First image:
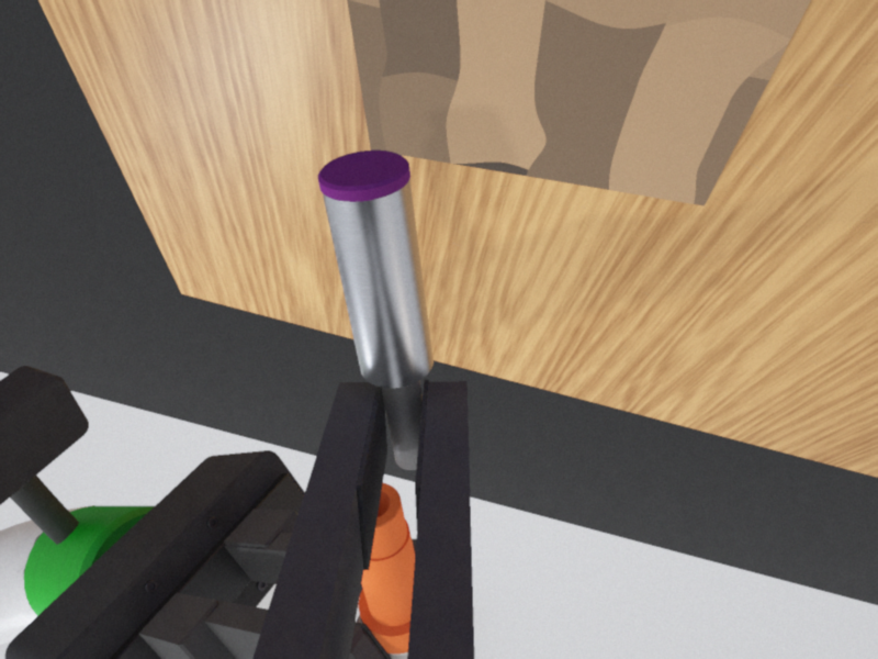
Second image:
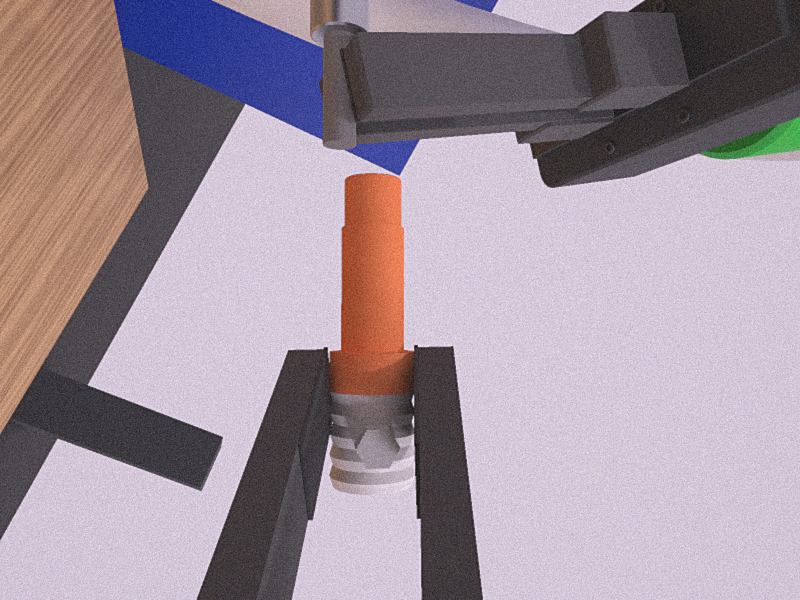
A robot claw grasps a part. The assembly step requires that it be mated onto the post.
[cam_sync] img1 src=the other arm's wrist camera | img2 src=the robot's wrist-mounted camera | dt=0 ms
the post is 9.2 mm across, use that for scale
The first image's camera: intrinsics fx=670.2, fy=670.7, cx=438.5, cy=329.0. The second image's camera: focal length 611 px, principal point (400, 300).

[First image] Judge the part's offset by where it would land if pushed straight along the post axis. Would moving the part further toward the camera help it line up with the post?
No
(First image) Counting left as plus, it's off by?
12.8 mm
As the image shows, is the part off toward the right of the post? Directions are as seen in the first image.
No
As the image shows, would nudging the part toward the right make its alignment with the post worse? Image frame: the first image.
No
